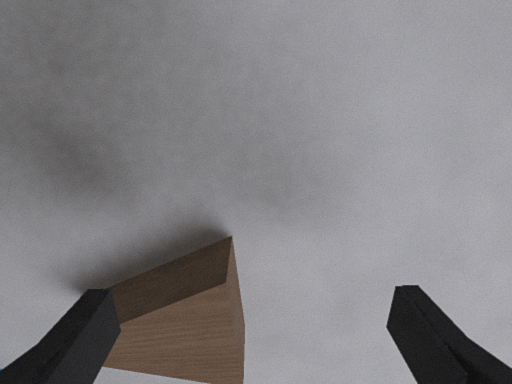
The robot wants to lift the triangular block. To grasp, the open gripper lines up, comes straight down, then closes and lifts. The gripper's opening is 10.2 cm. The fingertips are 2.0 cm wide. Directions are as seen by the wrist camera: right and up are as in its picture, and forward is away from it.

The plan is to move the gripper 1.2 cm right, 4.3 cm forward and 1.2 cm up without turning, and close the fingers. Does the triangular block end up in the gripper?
No

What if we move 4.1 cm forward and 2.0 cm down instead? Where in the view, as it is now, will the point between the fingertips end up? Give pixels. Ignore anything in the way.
[254, 313]

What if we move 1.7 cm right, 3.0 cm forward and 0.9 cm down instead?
[290, 301]

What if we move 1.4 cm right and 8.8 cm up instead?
[290, 74]

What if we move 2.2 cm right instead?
[313, 308]
